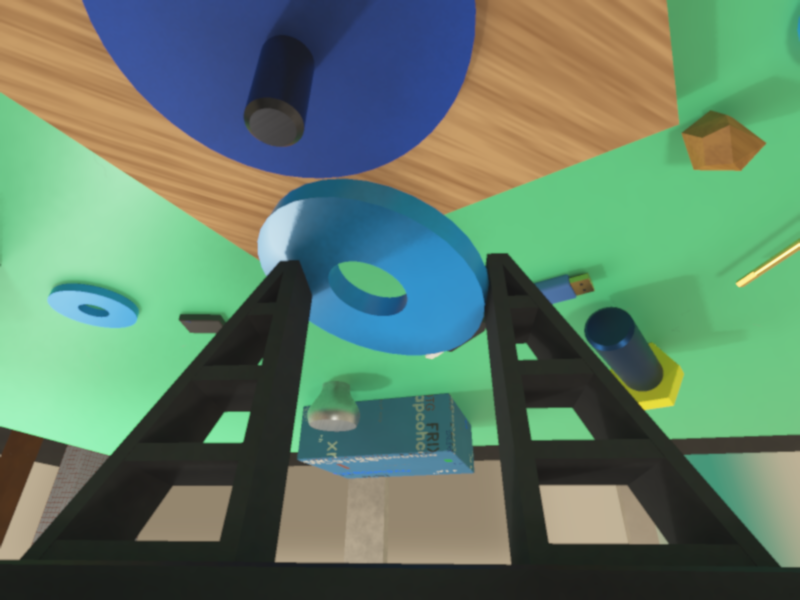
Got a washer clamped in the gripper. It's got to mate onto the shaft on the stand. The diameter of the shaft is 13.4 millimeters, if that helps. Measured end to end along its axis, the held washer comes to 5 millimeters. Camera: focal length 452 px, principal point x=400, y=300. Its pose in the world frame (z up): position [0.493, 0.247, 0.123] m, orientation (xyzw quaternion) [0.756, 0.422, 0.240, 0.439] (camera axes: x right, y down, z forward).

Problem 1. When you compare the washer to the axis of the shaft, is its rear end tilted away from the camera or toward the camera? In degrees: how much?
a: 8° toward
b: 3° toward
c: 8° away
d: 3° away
b

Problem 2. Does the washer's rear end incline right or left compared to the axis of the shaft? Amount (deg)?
Left, 17°

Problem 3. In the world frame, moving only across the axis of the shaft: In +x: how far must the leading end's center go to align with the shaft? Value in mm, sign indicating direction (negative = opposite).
-14.8

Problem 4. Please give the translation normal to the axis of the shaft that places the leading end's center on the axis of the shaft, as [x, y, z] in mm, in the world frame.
[-14.8, -19.2, 0.0]

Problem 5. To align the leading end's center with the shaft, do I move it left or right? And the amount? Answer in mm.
Left, 24.0 mm

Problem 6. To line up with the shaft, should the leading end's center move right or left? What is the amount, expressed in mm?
Left, 24.0 mm

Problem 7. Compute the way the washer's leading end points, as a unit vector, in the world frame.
[0.24, 0.17, -0.96]

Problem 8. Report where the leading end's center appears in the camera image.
x=375, y=271

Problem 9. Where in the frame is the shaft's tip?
x=273, y=128

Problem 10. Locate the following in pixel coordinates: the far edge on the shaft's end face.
x=273, y=145

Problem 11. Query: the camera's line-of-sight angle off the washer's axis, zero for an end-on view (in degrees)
53°

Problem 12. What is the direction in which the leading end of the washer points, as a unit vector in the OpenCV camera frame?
[0.28, -0.77, 0.57]

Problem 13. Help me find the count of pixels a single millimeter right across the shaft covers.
4.7

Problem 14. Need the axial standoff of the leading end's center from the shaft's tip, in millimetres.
36.7 mm

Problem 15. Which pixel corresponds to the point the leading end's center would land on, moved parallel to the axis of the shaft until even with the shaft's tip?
x=381, y=137

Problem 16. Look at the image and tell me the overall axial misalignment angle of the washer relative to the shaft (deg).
17°
